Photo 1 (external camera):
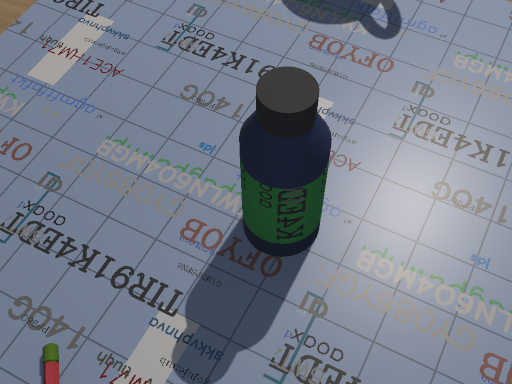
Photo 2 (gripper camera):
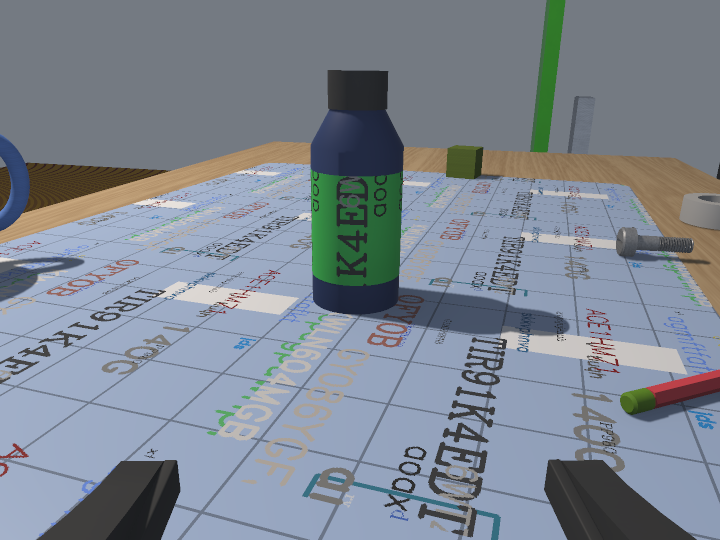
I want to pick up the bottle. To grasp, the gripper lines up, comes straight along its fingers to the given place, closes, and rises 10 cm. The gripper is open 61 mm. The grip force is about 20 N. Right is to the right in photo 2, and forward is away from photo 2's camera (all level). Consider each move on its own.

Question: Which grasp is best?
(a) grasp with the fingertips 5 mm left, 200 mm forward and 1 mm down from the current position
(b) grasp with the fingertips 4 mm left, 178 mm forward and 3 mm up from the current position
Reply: (a)

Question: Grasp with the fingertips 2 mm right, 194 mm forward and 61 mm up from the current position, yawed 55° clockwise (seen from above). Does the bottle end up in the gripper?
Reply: Yes

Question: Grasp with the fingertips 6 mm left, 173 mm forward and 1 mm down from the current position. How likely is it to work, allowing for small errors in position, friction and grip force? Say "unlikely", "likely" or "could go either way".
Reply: unlikely

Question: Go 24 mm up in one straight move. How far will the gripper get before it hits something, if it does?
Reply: All the way
